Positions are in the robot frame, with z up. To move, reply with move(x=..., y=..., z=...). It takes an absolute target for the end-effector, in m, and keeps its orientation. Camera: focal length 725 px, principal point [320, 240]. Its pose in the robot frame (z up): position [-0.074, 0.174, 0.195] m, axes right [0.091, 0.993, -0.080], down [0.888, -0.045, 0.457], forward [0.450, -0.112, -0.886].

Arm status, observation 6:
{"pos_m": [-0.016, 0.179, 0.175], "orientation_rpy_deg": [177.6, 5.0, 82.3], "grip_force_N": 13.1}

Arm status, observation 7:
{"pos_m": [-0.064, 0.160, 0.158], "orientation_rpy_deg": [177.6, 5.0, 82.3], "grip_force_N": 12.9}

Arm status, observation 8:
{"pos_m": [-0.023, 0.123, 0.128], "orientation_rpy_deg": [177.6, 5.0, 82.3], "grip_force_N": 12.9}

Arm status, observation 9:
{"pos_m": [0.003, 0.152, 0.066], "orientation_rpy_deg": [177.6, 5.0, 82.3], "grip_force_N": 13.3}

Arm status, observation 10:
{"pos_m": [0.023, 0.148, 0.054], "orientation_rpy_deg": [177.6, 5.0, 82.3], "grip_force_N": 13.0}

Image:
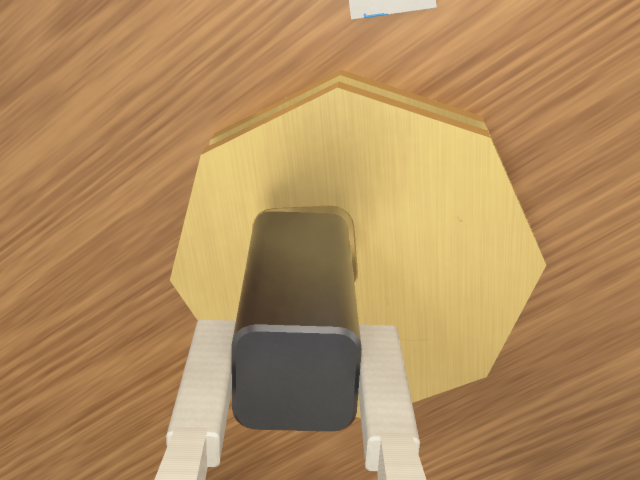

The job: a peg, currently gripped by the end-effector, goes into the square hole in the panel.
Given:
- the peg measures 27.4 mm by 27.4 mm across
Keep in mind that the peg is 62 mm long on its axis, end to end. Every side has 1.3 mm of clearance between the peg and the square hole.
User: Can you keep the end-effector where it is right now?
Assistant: move(x=0.023, y=0.148, z=0.054)
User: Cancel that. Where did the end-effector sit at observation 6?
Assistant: [-0.016, 0.179, 0.175]
